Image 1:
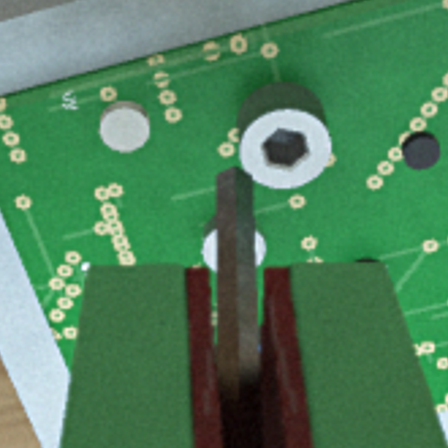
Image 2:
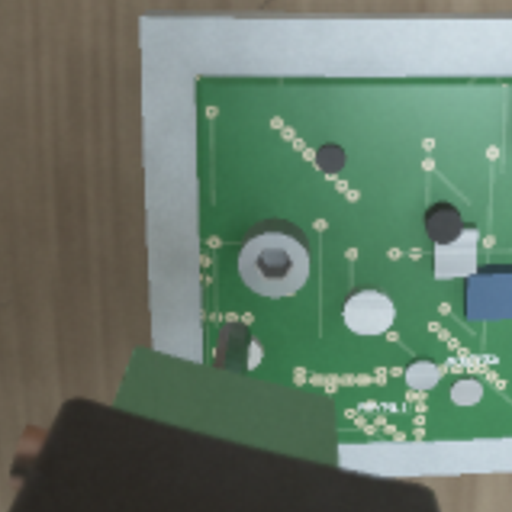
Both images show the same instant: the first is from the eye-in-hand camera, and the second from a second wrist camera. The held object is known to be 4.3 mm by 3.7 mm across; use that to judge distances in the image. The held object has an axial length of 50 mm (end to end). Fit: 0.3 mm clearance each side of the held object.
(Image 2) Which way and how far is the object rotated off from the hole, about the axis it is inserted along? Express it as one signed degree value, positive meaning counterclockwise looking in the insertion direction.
-16°

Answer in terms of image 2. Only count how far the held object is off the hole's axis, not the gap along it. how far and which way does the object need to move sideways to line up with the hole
3.8 mm right

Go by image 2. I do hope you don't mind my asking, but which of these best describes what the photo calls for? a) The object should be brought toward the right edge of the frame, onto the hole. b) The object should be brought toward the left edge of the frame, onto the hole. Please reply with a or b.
a

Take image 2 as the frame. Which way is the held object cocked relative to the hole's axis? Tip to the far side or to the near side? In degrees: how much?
3 deg to the near side

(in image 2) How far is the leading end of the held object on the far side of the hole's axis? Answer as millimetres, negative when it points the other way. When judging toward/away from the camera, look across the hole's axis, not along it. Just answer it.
+5.8

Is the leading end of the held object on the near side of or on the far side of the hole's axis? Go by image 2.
Far side
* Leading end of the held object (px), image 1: (234, 182)
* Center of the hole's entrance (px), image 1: (285, 149)
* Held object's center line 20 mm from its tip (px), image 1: (236, 302)
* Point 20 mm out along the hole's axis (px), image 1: (302, 255)
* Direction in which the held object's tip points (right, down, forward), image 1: [0.04, -0.61, 0.79]
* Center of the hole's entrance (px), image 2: (274, 265)
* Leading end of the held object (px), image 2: (235, 332)
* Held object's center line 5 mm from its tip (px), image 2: (232, 351)
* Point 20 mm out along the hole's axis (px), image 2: (267, 328)
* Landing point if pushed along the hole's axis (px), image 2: (241, 298)
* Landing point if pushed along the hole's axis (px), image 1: (228, 126)

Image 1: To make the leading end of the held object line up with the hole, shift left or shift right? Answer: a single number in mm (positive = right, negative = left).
+5.8

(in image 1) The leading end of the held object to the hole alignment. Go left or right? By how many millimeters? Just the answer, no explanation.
5.8 mm right
